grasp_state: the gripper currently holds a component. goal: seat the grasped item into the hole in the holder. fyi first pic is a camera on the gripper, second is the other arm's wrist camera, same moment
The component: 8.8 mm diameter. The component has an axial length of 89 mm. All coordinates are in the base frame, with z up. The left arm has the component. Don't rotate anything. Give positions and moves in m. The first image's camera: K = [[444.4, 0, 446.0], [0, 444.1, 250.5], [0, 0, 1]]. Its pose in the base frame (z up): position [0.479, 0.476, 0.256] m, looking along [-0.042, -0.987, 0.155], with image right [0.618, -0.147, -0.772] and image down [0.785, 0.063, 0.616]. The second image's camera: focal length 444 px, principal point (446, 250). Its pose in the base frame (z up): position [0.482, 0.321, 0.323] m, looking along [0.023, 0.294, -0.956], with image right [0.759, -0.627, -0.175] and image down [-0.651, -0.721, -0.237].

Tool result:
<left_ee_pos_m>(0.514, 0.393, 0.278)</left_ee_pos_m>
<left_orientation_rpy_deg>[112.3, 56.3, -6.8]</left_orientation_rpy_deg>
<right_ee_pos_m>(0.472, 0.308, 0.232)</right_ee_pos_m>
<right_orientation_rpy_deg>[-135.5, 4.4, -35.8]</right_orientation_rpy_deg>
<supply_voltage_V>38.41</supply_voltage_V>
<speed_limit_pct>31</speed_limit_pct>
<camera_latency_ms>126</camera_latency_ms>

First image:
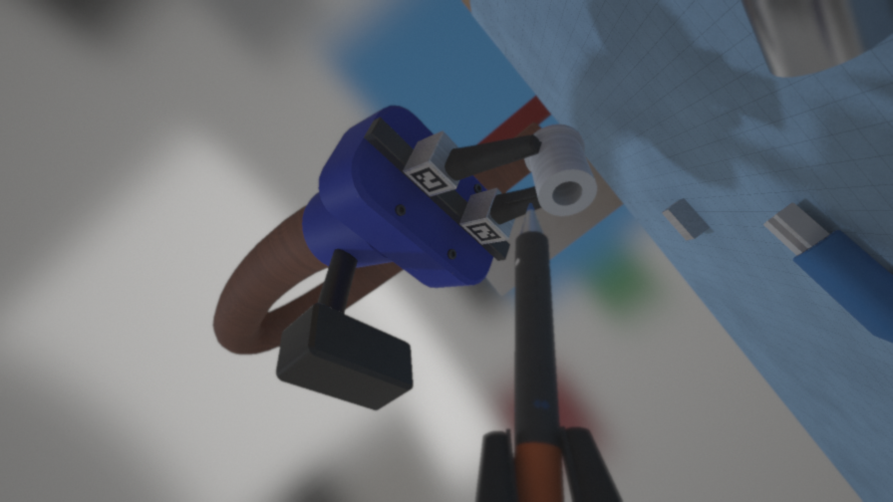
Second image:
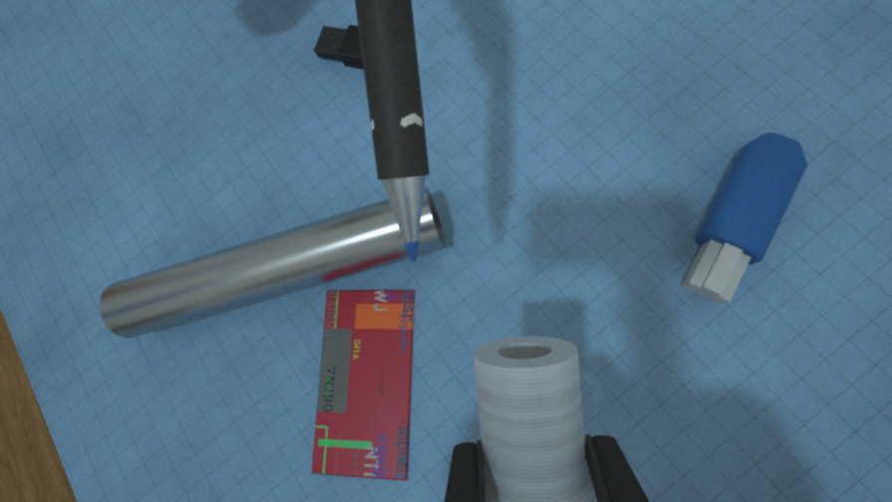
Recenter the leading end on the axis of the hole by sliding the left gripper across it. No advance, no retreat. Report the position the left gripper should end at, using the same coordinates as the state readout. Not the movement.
(0.530, 0.384, 0.271)
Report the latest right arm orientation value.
[-135.5, 4.4, -35.8]
